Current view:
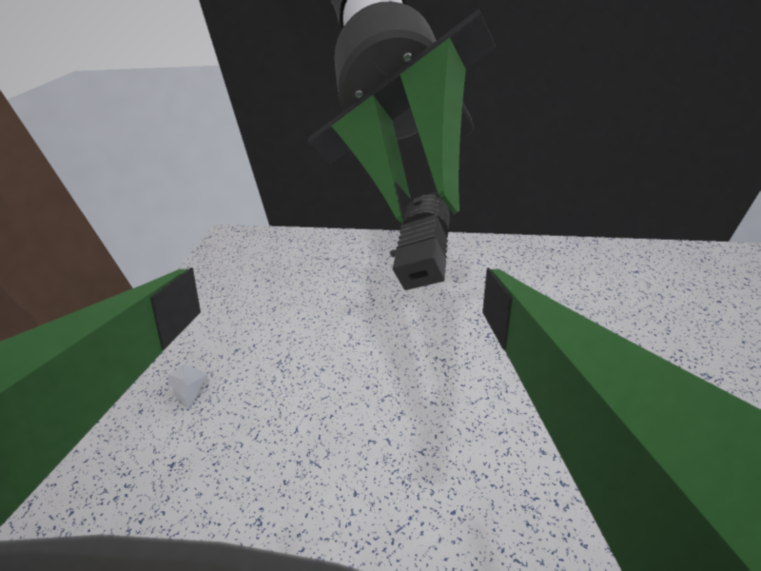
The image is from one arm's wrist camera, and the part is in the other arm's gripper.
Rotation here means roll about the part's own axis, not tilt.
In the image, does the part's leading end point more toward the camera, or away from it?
Toward
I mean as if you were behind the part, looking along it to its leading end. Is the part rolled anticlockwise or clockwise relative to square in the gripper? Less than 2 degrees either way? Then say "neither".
Anticlockwise
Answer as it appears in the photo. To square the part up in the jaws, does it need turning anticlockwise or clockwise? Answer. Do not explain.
Anticlockwise
